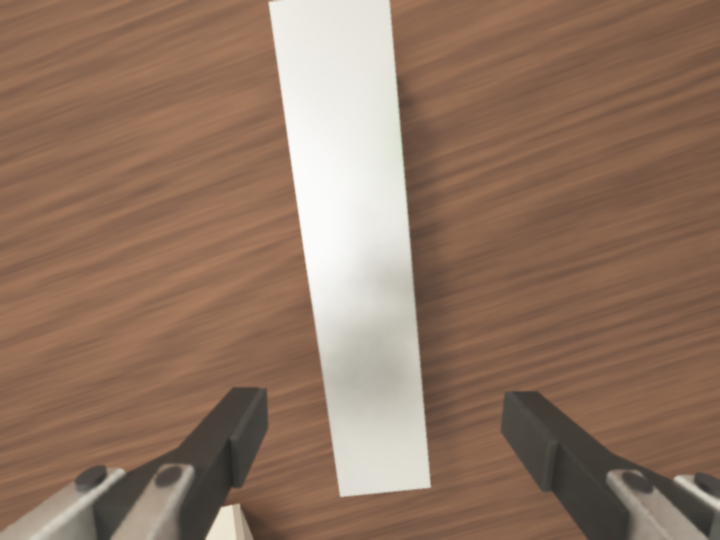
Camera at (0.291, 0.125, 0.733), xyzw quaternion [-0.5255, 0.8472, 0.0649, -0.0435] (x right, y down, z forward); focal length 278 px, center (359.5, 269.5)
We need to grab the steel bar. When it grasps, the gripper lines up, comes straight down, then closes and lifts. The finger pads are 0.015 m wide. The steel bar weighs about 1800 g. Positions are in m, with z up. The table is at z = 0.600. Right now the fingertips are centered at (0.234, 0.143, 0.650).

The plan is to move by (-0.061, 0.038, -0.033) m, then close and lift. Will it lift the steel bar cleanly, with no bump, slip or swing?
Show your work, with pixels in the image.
Open fingertips: (282, 499) and (440, 501)
Their height above the table: 0.017 m
Way in: clear.
Between the pads: nothing. They close 0.010 m to the side of it.
Answer: No.

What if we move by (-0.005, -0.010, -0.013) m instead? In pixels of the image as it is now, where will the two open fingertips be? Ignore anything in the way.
(309, 386) and (514, 389)

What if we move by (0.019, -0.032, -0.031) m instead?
(337, 293) and (518, 296)
